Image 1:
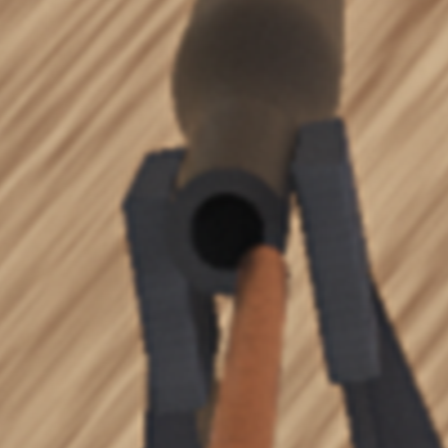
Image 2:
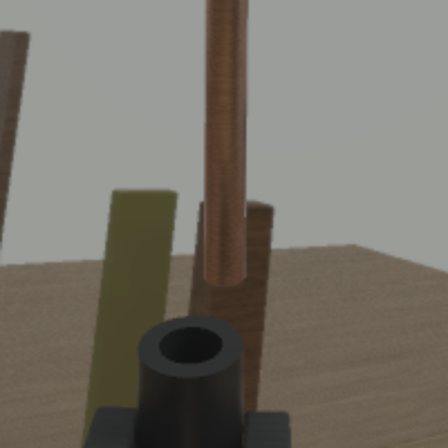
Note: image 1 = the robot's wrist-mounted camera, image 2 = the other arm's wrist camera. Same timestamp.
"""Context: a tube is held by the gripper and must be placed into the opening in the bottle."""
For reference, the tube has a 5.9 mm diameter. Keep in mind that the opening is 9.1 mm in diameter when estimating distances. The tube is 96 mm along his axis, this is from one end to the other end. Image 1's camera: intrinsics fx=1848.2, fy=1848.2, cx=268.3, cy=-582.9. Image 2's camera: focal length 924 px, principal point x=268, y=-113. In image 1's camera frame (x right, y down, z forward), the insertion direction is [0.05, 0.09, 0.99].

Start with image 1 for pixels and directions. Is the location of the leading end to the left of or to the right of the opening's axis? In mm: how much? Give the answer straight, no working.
Right, 5.0 mm
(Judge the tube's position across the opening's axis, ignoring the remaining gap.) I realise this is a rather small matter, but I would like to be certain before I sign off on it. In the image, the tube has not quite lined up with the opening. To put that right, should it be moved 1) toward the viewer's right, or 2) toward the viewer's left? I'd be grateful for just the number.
2
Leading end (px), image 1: x=264, y=273
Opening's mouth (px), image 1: x=227, y=231
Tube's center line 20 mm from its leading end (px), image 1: x=254, y=346
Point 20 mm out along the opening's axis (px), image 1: x=214, y=295
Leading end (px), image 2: x=224, y=275
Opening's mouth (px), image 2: x=190, y=344
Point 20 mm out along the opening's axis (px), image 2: x=191, y=210
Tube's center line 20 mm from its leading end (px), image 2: x=225, y=137
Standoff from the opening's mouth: 11.3 mm
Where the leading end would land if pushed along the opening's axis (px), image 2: x=223, y=352
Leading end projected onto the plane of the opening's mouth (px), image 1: x=268, y=238
